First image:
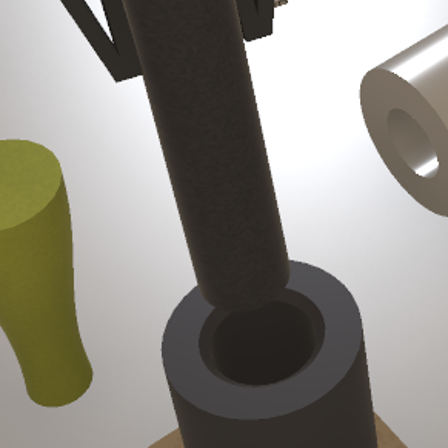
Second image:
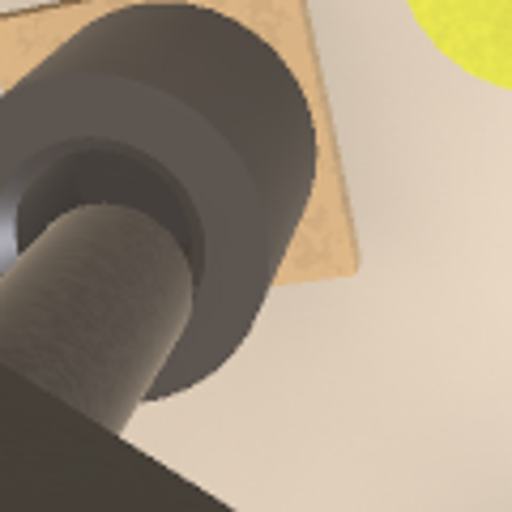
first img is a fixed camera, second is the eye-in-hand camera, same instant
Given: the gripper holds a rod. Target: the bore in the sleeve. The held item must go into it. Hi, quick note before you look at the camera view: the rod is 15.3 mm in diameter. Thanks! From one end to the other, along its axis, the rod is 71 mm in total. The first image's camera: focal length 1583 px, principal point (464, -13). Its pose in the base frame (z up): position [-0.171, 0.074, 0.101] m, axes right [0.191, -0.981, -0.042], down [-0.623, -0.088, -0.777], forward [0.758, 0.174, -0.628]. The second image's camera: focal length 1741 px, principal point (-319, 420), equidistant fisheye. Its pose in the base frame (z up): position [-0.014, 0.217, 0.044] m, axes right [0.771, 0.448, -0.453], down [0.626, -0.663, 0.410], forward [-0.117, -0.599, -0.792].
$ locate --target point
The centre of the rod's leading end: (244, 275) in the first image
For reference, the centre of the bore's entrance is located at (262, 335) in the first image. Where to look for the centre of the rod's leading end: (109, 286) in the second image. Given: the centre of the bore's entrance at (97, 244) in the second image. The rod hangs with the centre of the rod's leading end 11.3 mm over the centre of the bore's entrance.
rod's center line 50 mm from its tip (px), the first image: (191, 48)
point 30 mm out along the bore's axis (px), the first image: (238, 212)
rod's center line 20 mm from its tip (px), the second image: (49, 366)
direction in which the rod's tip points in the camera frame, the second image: [0.45, -0.39, 0.80]
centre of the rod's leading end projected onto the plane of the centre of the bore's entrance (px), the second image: (138, 245)
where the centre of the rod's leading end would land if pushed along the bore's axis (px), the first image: (252, 319)
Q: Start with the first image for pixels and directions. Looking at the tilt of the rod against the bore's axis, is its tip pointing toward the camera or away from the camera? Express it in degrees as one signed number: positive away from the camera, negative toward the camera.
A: 0
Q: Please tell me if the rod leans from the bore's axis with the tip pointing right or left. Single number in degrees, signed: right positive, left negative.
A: 1
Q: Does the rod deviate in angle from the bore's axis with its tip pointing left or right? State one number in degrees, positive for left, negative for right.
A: -1
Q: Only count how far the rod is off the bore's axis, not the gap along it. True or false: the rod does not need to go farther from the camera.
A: True
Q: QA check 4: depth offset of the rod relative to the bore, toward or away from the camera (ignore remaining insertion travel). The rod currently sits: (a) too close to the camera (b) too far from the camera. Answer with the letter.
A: b
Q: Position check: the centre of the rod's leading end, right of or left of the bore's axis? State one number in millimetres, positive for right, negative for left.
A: -1.0
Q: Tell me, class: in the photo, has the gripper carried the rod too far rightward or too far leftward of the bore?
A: It has carried it too far leftward.
